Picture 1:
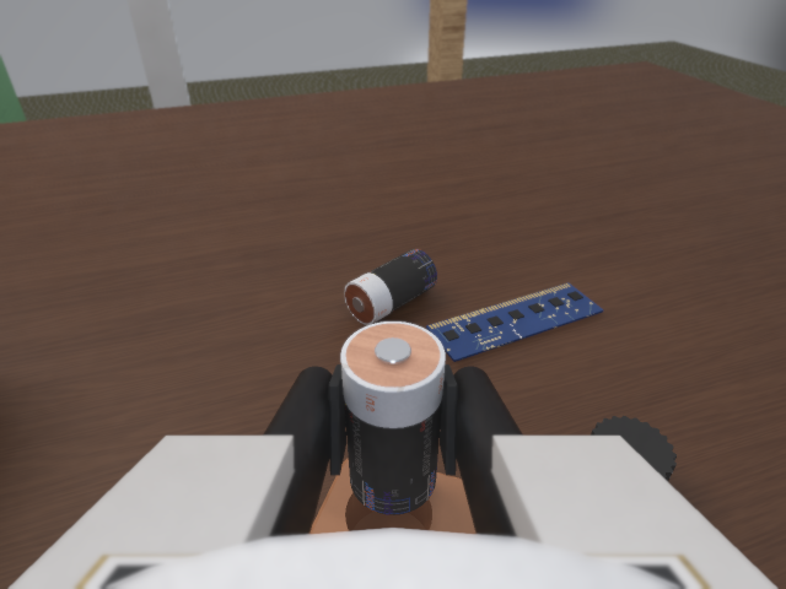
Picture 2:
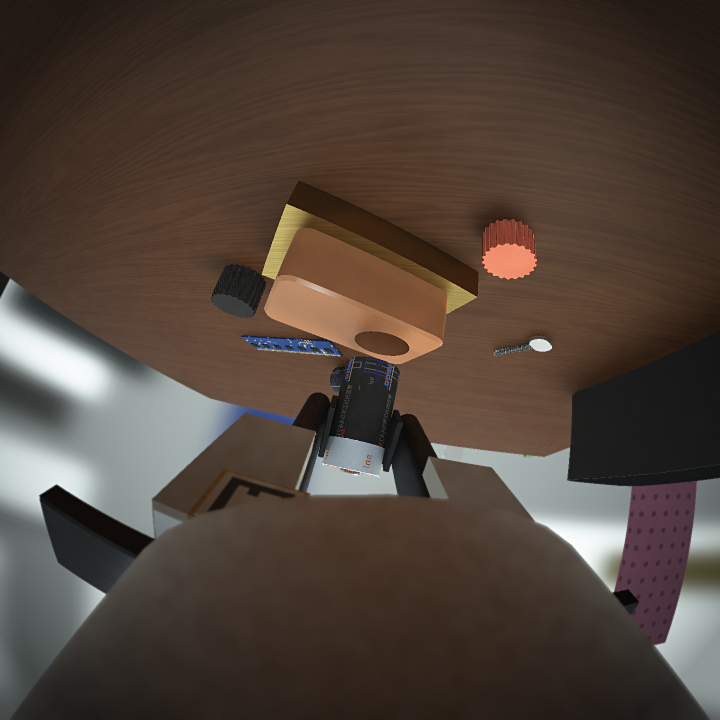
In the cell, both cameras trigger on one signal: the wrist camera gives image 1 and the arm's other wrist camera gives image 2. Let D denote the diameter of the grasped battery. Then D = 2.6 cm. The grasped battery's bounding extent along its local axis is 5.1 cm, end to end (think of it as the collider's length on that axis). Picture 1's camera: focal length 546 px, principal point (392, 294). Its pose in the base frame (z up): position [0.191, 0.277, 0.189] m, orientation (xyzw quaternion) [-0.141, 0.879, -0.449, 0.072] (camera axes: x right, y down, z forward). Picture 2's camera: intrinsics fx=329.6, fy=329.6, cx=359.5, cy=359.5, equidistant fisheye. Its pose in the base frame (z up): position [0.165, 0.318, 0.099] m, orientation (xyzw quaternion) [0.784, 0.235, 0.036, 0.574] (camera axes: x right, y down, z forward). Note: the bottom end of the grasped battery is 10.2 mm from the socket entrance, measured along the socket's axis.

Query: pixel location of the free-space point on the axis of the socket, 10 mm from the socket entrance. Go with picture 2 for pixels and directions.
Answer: (377, 363)
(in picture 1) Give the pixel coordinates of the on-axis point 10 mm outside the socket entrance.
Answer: (388, 492)
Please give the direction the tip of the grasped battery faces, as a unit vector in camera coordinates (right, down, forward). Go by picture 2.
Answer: [0.21, -0.92, 0.34]
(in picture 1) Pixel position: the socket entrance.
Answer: (388, 512)
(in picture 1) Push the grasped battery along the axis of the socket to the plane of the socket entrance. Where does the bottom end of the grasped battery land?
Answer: (393, 496)
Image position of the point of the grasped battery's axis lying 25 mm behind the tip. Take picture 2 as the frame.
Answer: (362, 417)
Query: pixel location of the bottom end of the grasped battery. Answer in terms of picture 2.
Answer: (373, 367)
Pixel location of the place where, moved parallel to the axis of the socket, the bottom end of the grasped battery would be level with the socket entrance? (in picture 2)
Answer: (377, 347)
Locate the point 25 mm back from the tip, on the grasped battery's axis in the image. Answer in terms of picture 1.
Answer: (393, 420)
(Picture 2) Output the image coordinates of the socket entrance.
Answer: (381, 344)
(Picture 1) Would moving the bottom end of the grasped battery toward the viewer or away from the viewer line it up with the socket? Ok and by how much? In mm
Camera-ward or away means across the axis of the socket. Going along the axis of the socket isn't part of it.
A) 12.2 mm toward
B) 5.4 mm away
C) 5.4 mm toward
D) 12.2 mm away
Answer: C
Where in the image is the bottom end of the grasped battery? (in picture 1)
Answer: (393, 476)
